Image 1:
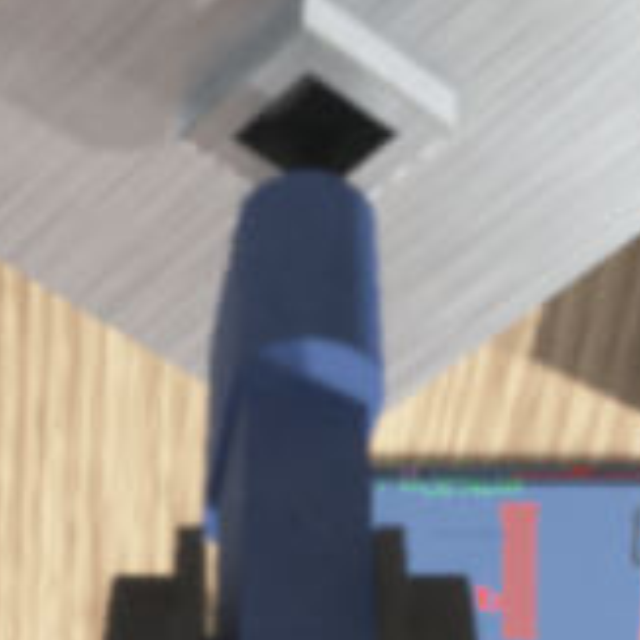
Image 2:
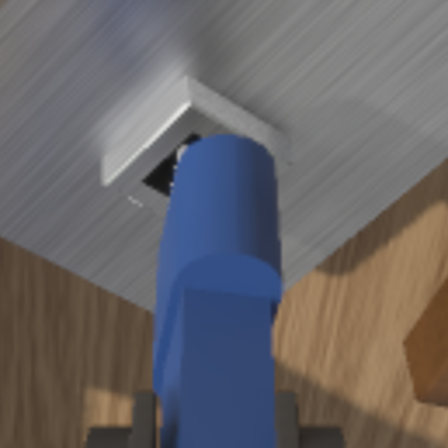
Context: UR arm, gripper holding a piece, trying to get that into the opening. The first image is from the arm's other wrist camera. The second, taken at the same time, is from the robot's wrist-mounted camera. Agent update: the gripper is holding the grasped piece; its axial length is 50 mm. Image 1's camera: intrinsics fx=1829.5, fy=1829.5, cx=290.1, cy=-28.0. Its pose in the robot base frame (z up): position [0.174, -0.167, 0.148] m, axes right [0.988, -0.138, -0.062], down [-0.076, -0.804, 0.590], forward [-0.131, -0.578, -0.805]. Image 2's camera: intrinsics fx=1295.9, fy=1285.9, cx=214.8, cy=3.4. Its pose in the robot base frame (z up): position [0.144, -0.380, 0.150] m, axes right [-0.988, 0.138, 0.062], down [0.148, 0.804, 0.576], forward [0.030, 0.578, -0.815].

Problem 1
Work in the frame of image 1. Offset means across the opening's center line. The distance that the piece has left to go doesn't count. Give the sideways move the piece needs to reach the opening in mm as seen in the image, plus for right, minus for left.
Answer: +1.4 mm
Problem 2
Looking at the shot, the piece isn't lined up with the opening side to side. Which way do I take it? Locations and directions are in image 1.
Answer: Right
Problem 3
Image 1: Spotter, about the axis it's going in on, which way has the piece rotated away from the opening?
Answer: Counterclockwise
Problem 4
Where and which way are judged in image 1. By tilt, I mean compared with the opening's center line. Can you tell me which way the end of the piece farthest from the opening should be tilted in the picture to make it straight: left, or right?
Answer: Left
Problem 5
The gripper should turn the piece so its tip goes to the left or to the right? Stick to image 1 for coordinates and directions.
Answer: So the tip goes to the right.
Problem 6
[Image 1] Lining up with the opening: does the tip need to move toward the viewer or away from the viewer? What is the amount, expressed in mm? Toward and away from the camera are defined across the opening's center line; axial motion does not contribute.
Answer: toward, 5.4 mm
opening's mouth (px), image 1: (314, 136)
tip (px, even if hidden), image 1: (290, 235)
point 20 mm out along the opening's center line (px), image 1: (301, 308)
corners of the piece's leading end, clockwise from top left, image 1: (243, 187), (356, 201), (335, 282), (226, 268)
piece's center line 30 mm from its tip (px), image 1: (290, 531)
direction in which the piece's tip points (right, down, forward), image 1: [0.00, -0.58, 0.81]
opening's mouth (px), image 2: (198, 175)
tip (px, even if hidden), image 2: (215, 180)
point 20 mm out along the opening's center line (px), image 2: (207, 296)
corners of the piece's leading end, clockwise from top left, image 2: (182, 146), (262, 156), (247, 213), (169, 204)
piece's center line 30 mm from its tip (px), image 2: (215, 388)
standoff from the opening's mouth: 6.7 mm
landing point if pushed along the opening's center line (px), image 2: (211, 143)
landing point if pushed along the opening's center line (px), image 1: (295, 181)
